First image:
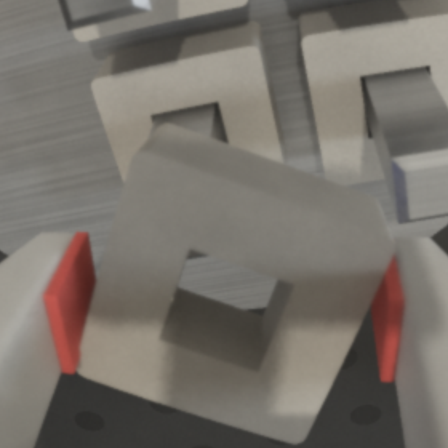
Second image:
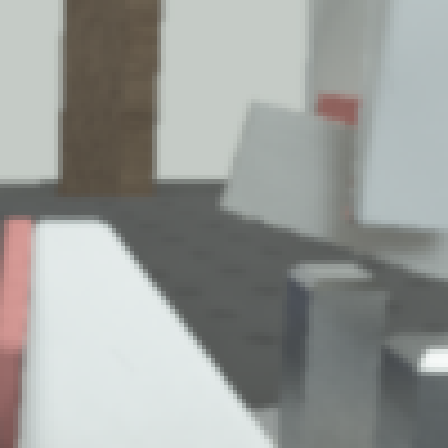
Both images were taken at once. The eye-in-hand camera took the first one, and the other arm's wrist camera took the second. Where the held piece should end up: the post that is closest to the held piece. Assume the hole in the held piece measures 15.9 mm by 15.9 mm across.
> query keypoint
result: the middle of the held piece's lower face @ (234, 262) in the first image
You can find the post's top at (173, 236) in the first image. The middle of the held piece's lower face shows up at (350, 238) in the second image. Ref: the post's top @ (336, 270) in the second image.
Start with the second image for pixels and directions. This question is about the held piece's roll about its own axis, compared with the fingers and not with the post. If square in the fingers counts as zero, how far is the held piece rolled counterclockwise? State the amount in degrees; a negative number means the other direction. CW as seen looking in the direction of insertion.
-20

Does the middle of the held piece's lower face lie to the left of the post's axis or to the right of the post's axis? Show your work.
Leading end at (350, 238), post at (336, 270)
Gap along the axis ≈ 8.3 mm
Pushed straight on, it lands at (347, 284)
Its miss has a component of 11.3 px right
Scale that way ≈ 5.7 px/mm
Offset = 11.3 / 5.7 = 2.0 mm
So: Right

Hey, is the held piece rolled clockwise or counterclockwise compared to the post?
Clockwise

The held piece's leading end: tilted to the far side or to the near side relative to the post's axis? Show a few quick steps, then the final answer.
If it were straight, the held piece would be seen about 80° from end-on
It's seen about 85° from end-on
Its back end leans 85 - 80 = 5° to the far side, so its leading end points to the near side
So: Near side

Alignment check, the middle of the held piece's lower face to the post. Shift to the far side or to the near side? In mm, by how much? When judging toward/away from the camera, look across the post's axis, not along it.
11.3 mm to the far side

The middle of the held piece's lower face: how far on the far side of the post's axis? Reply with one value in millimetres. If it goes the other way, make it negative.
-11.3

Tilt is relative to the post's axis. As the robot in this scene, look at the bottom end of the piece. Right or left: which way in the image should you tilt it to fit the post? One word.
right

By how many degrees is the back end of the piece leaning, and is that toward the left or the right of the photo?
13°, toward the right.
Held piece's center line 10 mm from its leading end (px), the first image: (229, 288)
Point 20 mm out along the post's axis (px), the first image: (160, 308)
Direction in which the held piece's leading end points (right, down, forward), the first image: [-0.02, -0.37, 0.93]
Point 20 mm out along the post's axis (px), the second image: (344, 162)
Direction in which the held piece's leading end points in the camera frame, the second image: [-0.27, 0.95, 0.14]
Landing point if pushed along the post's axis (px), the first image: (236, 234)

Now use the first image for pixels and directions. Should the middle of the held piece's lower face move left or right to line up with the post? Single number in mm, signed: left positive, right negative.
11.3

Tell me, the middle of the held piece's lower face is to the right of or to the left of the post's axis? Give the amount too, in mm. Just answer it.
11.3 mm right

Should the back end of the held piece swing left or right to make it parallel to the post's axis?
Right
